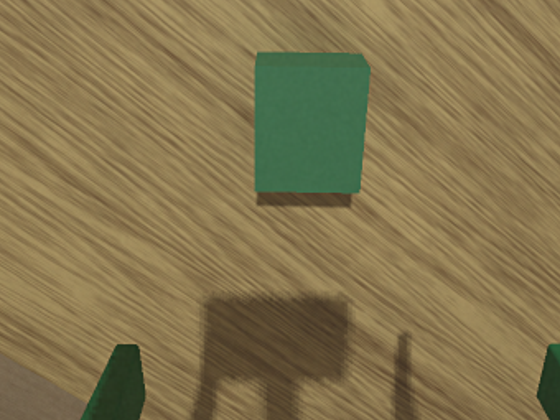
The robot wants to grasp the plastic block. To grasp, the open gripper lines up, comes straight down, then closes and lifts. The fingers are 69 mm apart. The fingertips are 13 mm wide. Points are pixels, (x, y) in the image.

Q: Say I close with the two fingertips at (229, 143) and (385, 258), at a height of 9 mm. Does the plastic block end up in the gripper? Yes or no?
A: No
